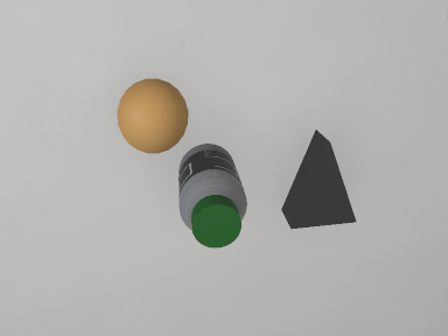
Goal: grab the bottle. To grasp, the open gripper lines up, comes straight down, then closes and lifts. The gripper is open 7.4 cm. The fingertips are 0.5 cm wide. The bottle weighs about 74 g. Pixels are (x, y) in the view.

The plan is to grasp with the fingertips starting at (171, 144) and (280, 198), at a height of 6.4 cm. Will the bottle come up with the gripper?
No
